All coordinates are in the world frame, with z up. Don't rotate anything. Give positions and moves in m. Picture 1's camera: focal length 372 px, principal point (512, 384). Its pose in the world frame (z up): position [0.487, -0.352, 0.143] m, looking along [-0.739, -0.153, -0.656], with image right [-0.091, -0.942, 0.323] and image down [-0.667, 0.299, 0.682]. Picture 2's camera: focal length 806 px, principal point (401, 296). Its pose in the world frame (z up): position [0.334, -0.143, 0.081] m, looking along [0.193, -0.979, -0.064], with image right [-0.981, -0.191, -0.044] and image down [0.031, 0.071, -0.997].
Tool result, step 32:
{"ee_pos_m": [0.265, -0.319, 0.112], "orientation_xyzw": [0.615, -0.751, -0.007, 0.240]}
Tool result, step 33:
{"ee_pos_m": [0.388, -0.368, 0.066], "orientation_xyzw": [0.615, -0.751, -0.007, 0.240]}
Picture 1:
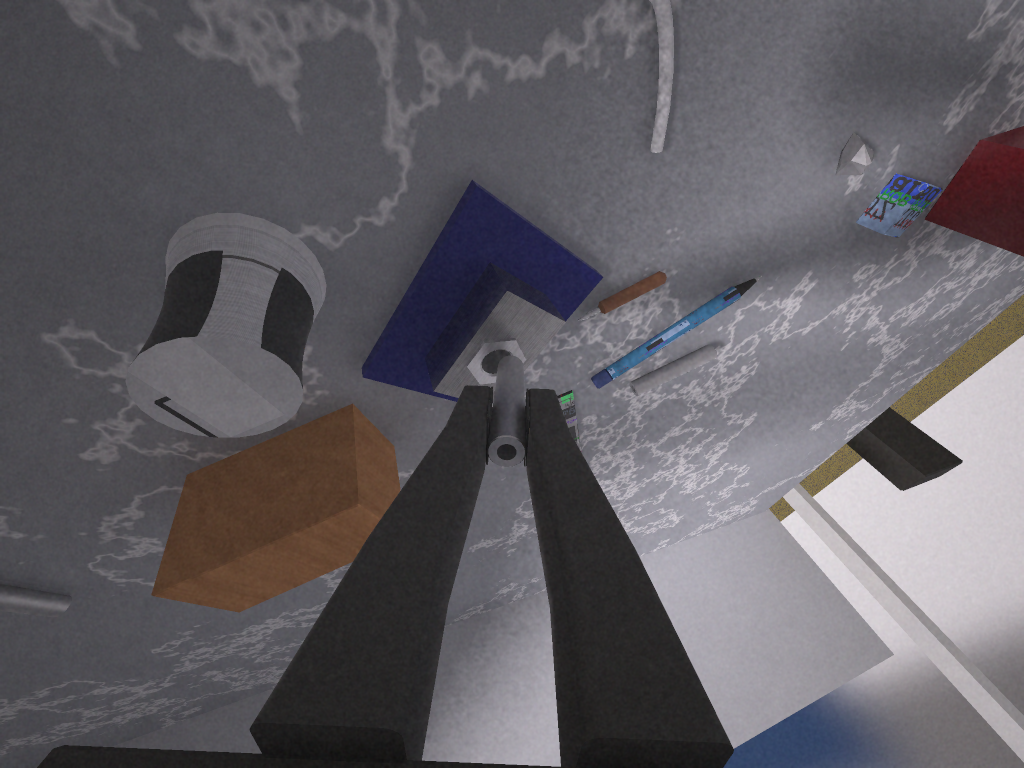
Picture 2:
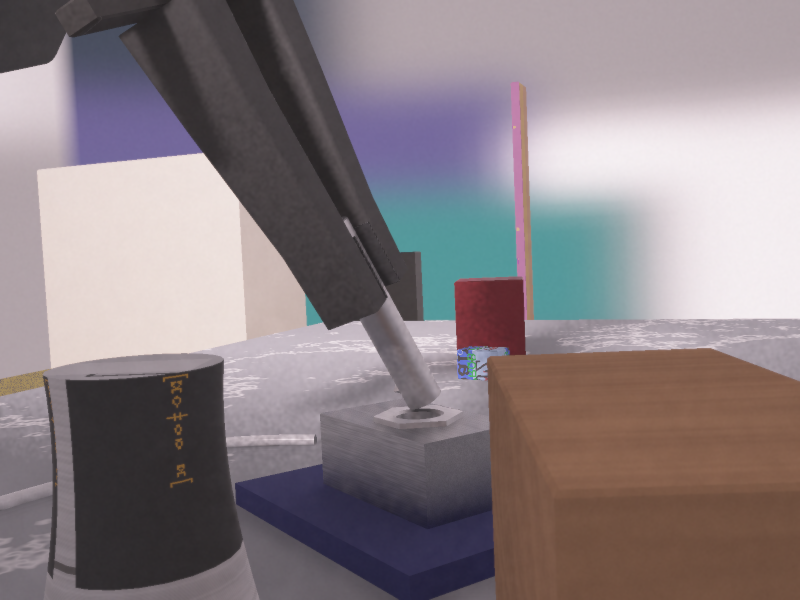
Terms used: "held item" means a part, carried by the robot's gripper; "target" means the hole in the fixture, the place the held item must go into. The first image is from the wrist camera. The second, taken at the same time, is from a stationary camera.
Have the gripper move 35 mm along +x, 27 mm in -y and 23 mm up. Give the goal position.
[0.423, -0.395, 0.089]
